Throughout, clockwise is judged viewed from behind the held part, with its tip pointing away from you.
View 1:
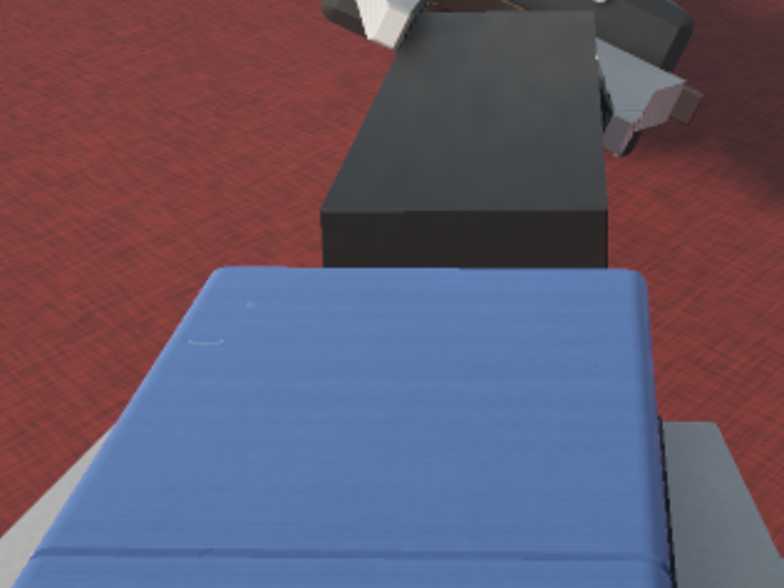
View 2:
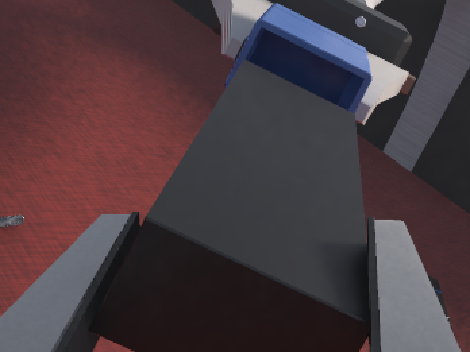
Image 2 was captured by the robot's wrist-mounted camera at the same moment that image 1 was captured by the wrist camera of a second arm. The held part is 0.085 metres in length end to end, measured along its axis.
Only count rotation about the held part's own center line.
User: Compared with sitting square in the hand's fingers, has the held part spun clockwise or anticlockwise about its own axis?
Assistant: Clockwise
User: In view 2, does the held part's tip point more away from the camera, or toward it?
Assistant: Away
